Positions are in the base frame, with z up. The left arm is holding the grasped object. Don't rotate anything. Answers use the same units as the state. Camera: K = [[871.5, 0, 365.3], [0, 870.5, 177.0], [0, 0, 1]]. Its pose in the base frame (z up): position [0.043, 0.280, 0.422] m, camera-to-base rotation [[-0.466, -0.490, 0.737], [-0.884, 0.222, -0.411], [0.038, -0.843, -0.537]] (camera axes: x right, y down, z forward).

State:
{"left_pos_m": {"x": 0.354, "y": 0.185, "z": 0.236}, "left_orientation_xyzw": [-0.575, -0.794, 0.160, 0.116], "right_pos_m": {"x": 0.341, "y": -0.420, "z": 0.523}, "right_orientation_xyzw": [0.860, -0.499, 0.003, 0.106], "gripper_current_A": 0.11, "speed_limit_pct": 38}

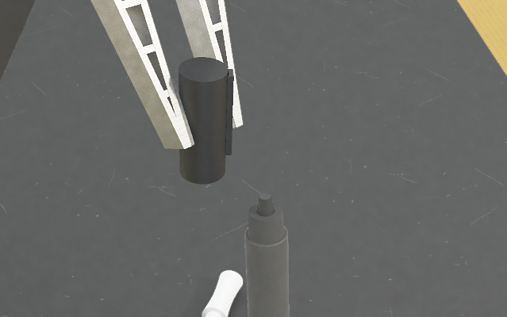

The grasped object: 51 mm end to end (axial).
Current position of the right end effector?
{"x": 0.341, "y": -0.420, "z": 0.523}
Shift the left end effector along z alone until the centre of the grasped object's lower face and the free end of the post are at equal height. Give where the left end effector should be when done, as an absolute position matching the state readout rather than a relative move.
{"x": 0.354, "y": 0.185, "z": 0.233}
